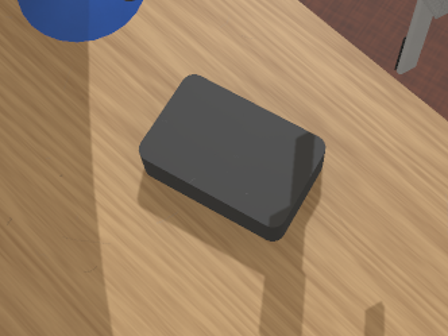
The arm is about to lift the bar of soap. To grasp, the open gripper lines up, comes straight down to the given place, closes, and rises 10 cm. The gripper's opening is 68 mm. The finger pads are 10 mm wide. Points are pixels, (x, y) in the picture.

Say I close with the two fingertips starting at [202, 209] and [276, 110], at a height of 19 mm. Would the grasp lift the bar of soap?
Yes.
